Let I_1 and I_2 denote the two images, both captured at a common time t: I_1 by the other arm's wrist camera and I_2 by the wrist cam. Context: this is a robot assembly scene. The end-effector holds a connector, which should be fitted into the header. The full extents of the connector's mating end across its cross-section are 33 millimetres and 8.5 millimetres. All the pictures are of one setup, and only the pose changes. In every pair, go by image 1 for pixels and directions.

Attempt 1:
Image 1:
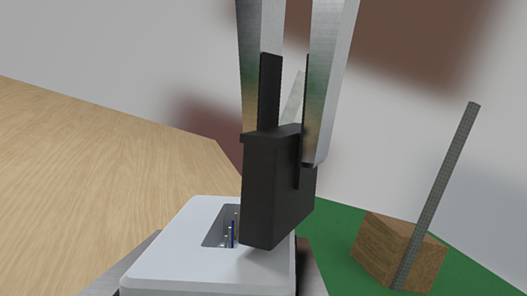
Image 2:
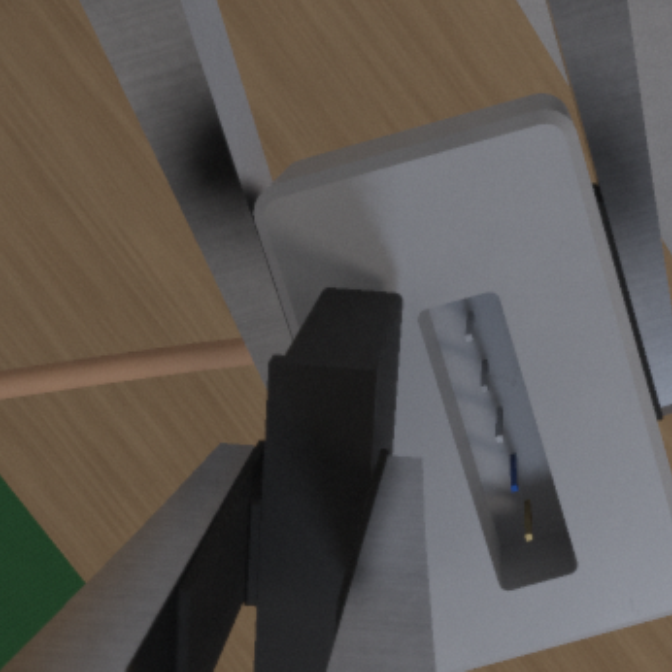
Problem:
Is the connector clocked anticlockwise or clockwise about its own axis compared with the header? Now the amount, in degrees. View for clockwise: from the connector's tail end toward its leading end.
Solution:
clockwise, 20 degrees
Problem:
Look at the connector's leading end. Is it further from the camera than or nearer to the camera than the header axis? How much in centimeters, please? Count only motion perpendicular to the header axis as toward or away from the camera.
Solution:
nearer, 0.70 cm
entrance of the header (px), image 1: (229, 222)
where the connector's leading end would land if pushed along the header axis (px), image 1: (280, 233)

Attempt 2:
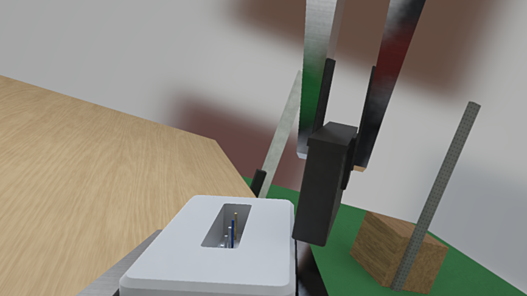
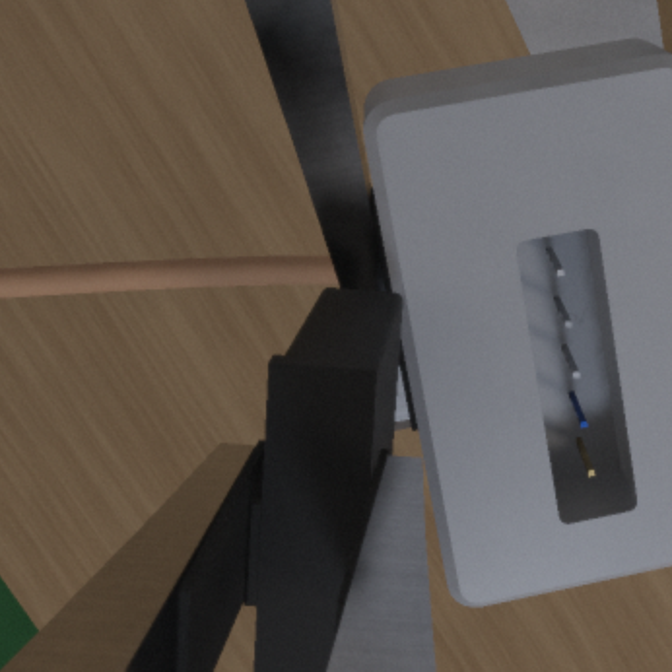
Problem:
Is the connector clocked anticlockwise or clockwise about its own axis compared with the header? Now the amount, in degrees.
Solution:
clockwise, 14 degrees
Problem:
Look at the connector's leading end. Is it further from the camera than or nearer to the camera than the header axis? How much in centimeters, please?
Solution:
further, 0.01 cm
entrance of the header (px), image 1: (229, 222)
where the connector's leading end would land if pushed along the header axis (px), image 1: (318, 226)

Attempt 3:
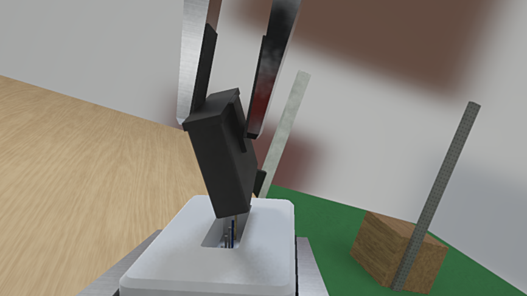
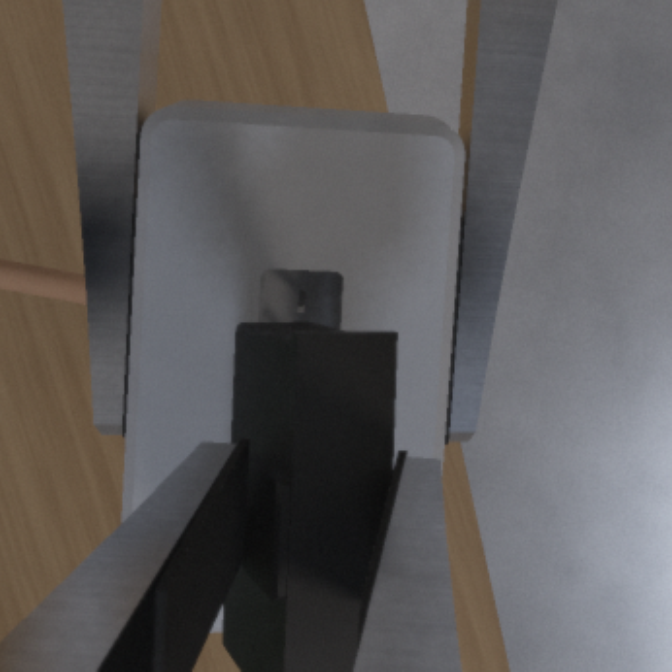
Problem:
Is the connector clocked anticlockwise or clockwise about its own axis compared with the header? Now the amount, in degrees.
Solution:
0 degrees
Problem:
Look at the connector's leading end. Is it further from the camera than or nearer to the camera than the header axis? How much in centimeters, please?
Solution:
further, 0.36 cm
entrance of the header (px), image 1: (229, 222)
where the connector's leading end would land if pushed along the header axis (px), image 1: (239, 218)

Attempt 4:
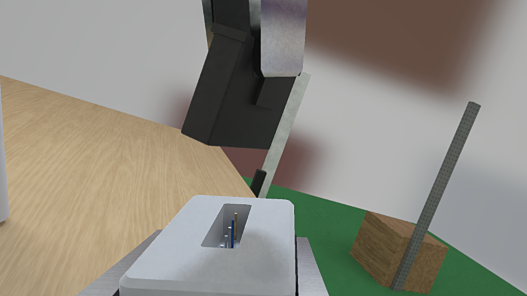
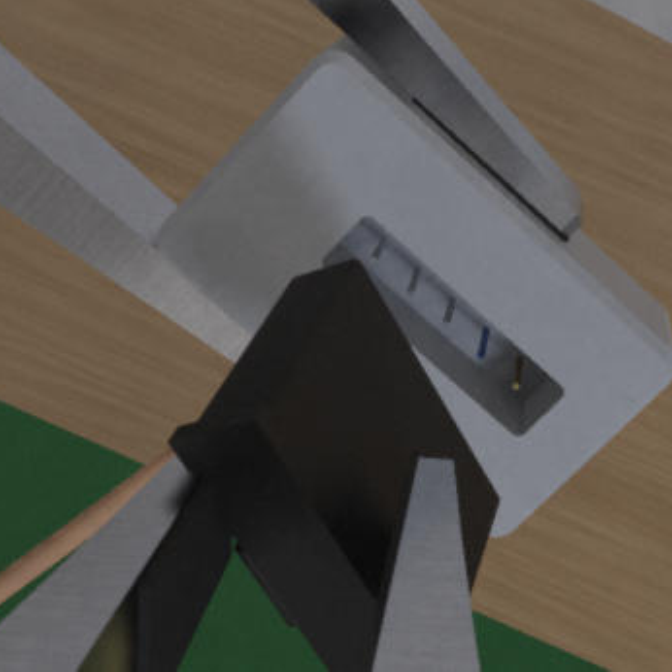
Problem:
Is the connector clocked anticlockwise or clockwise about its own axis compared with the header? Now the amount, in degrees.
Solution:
clockwise, 23 degrees
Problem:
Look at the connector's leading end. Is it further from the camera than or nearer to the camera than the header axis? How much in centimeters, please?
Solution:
nearer, 0.29 cm
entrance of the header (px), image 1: (229, 222)
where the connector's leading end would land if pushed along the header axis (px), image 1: (228, 226)
